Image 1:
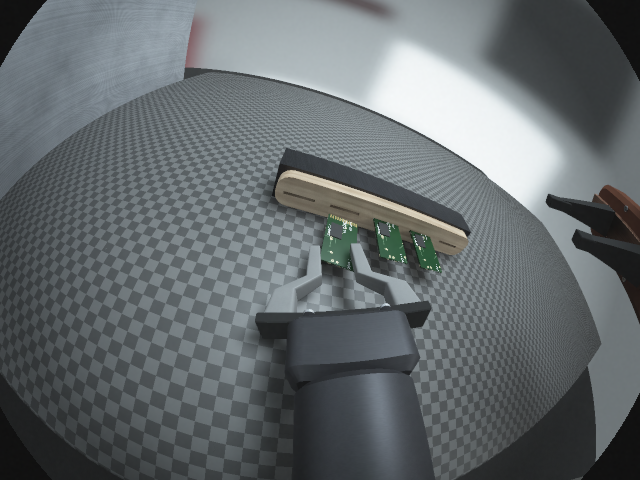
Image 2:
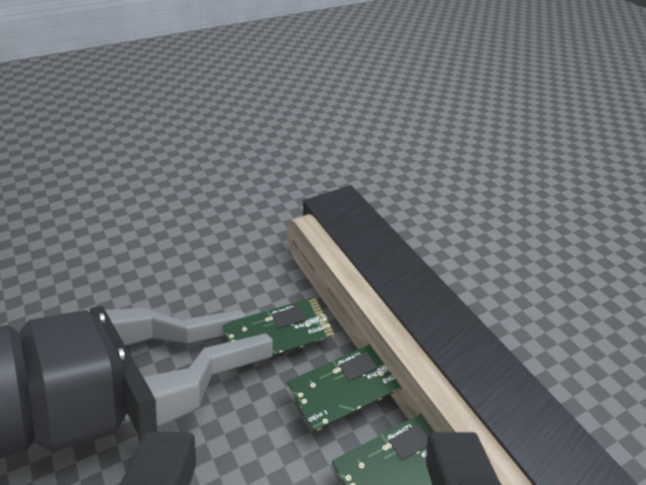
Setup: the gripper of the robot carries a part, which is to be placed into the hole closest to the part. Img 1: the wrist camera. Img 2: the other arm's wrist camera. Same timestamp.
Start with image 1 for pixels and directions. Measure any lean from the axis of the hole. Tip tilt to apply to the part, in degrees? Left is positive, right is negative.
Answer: +6°
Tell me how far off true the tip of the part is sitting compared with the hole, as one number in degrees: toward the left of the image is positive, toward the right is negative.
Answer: -6°
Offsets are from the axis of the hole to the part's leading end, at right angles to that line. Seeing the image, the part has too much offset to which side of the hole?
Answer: The left
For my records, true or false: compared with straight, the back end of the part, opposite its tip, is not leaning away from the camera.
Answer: True
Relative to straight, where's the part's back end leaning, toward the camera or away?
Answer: It's leaning toward the camera.
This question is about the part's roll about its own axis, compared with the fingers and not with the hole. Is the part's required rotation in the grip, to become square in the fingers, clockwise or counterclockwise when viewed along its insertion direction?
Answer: Counterclockwise
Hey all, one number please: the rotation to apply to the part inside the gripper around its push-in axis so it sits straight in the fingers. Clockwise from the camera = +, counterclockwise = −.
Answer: -21°
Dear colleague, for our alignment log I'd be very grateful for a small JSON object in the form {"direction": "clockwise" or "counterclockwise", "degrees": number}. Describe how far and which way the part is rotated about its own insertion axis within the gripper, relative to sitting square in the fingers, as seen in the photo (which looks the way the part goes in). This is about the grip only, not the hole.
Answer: {"direction": "clockwise", "degrees": 21}
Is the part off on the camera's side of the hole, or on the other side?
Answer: the other side
